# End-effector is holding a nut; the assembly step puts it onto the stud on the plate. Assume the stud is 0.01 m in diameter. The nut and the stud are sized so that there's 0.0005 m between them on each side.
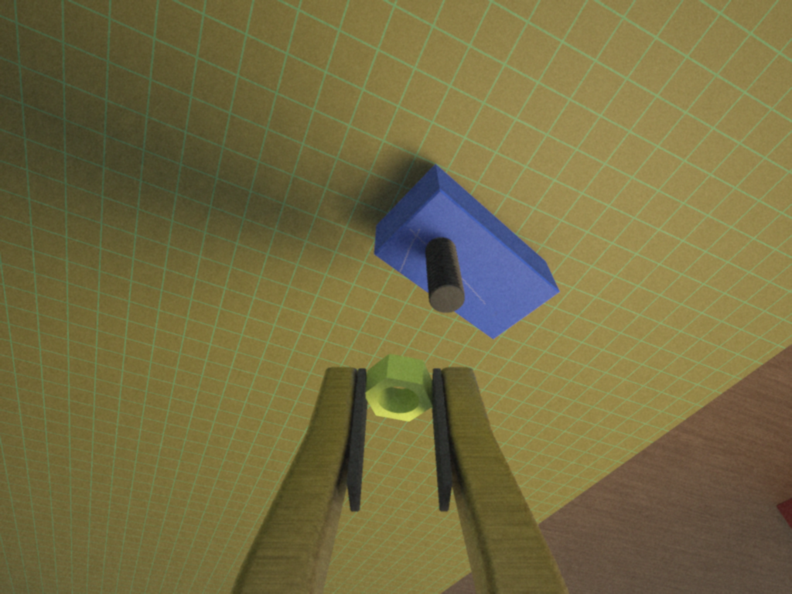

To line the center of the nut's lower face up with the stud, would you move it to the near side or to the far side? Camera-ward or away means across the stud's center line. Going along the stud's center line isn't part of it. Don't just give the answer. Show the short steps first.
Leading end at [400, 375], stud at [447, 300]
Gap along the axis ≈ 10.2 mm
Pushed straight on, it lands at [400, 349]
Its miss has a component of 46.1 px to the far side
Scale that way ≈ 2.61 px/mm
Offset = 46.1 / 2.61 = 17.7 mm
So: near side
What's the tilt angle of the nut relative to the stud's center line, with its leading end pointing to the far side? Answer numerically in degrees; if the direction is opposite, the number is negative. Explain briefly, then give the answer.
Leading end at [400, 375]
10 mm back along its center line: [397, 405]
If it were straight, that would be at [400, 405]
The difference has a component of 0.2 px to the near side
At about 2.43 px/mm, that's 0.2 / 2.43 = 0.1 mm
Its tail end leans asin(0.1 / 10) = 1° that way, so its leading end points to the far side
So: 1
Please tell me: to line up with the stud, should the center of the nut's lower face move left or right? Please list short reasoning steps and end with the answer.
Leading end at [400, 375], stud at [447, 300]
Gap along the axis ≈ 10.2 mm
Pushed straight on, it lands at [400, 349]
Its miss has a component of 49.5 px left
Scale that way ≈ 3.55 px/mm
Offset = 49.5 / 3.55 = 13.9 mm
So: right
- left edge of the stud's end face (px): [429, 301]
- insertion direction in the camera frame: [0.00, -0.61, 0.79]
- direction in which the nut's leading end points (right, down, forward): [0.07, -0.61, 0.79]
